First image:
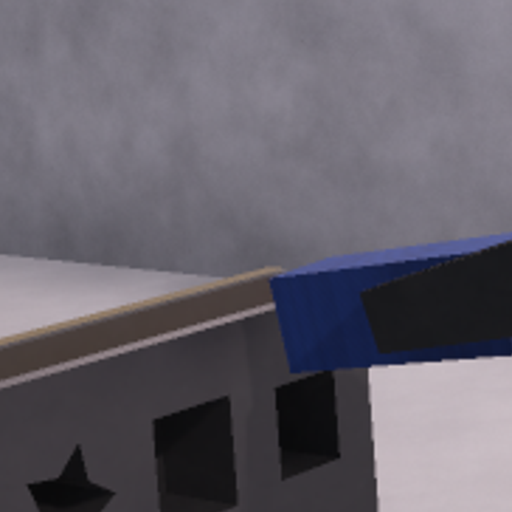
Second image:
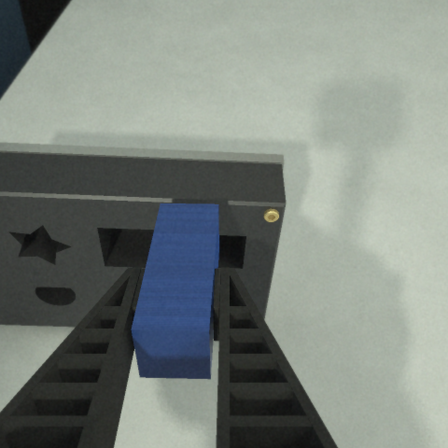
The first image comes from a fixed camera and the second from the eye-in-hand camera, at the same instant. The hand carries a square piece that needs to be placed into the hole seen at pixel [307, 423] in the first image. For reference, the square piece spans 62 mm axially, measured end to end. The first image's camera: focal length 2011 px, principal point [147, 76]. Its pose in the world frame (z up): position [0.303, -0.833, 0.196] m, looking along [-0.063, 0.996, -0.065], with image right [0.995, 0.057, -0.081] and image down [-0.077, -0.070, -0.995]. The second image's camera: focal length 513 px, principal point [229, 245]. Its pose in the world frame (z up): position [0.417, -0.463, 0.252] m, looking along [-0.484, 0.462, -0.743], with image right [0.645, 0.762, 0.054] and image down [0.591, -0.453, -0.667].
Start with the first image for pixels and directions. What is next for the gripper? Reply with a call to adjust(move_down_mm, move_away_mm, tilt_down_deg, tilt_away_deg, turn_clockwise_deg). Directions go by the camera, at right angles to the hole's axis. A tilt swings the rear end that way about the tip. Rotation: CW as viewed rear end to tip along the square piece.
adjust(24.9, 19.7, 8, 4, 3)
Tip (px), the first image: [310, 314]
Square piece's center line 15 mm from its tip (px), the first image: [360, 308]
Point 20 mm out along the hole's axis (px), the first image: [375, 432]
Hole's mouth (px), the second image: [219, 252]
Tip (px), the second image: [190, 227]
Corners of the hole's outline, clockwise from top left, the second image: [195, 234], [246, 236], [242, 268], [195, 267]
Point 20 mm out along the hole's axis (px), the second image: [219, 288]
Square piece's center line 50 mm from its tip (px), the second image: [177, 324]
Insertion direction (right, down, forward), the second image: [0.00, -0.74, 0.67]
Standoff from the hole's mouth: 13 mm
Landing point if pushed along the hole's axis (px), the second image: [192, 202]
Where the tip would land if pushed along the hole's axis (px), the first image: [265, 310]

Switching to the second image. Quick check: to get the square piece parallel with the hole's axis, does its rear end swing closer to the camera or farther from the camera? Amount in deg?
Farther, 9°

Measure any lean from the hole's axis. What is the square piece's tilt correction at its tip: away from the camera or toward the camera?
The tip needs 9° toward the camera.

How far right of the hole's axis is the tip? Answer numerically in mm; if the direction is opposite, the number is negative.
-12
